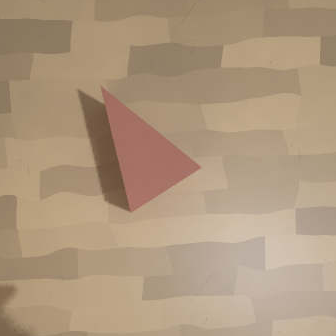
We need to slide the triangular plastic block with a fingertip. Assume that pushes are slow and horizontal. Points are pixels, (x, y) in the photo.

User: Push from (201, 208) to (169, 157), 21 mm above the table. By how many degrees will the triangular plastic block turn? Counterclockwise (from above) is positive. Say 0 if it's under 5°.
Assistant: 15
